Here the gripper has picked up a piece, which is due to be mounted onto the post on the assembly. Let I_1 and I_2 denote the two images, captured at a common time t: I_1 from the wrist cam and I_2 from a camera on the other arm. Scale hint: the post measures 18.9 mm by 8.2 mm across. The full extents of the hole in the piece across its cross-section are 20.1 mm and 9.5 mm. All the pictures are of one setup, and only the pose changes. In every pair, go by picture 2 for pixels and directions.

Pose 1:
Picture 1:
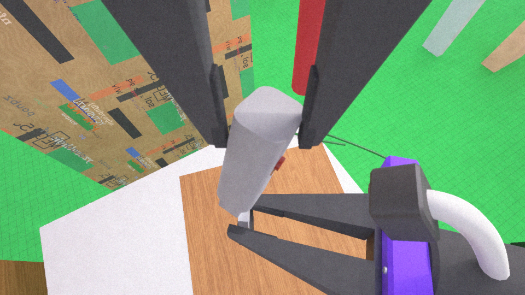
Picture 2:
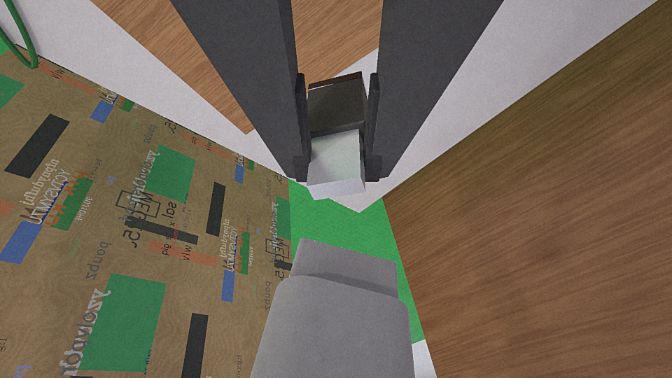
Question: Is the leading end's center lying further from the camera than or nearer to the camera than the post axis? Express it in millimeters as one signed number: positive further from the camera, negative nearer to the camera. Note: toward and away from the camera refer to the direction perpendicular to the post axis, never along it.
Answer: 1.5
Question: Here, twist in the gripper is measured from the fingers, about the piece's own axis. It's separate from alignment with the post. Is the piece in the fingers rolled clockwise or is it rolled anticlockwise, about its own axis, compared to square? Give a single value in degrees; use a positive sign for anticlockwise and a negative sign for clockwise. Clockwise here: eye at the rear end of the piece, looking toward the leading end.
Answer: -30
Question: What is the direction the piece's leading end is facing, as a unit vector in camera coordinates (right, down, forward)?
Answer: [0.10, -0.60, 0.79]
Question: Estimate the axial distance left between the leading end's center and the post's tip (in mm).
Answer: 28.2

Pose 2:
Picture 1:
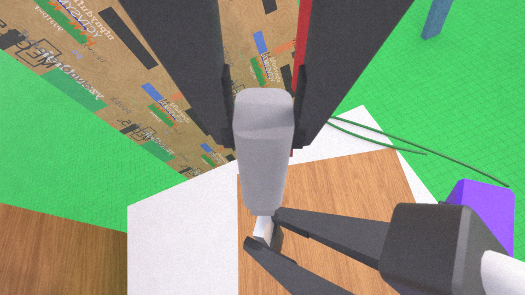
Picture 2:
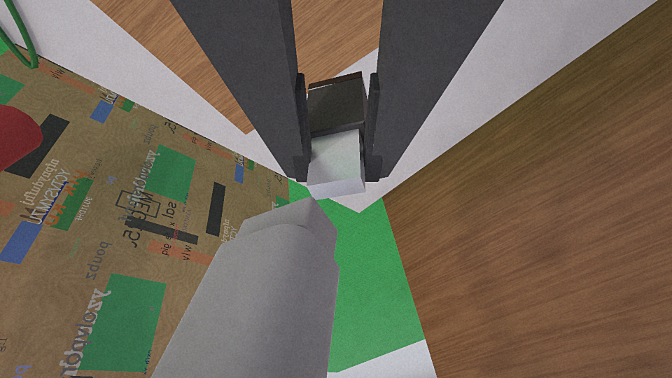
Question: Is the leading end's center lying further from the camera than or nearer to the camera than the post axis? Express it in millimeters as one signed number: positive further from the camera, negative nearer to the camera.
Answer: 5.5
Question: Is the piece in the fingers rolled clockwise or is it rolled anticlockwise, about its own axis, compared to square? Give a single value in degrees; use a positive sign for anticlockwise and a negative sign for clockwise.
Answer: 0
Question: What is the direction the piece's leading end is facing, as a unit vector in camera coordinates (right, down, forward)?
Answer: [0.11, -0.63, 0.77]
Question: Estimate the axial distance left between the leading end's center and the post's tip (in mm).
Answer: 12.6

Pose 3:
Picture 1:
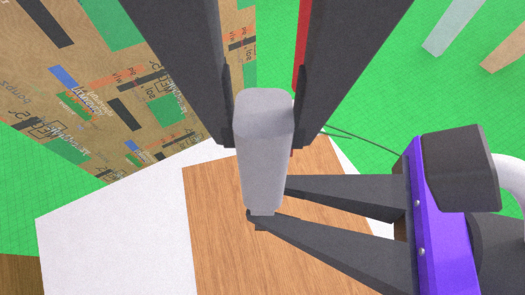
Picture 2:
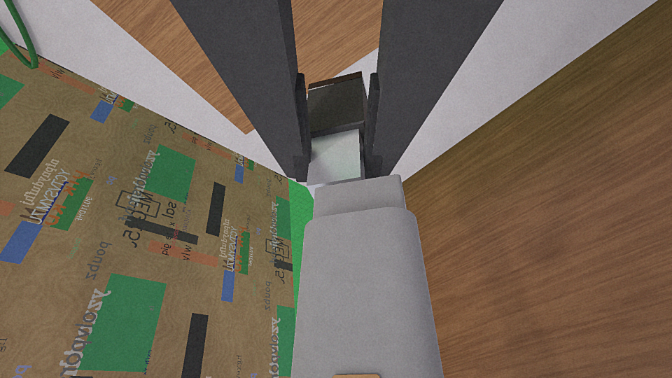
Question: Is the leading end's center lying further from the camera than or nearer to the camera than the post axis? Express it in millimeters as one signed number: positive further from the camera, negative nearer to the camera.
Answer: -0.8
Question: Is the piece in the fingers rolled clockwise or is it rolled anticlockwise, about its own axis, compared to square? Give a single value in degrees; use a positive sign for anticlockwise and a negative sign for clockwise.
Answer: 0
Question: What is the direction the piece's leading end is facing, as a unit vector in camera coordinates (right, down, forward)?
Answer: [0.02, -0.78, 0.62]
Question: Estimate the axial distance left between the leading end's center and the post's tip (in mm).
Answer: 3.8

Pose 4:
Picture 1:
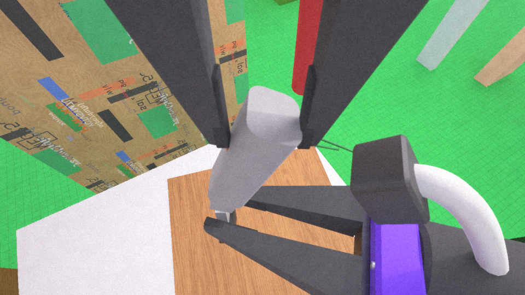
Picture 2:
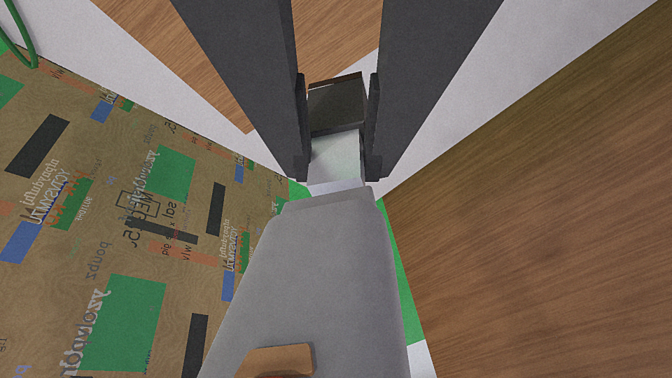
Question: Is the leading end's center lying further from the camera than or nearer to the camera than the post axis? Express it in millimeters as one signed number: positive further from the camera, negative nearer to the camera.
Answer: -2.1
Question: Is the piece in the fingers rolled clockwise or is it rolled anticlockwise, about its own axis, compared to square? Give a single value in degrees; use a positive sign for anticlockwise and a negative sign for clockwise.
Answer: -1
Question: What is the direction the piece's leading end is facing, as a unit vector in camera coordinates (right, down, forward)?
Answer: [0.07, -0.48, 0.87]
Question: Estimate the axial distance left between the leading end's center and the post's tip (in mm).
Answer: 12.8
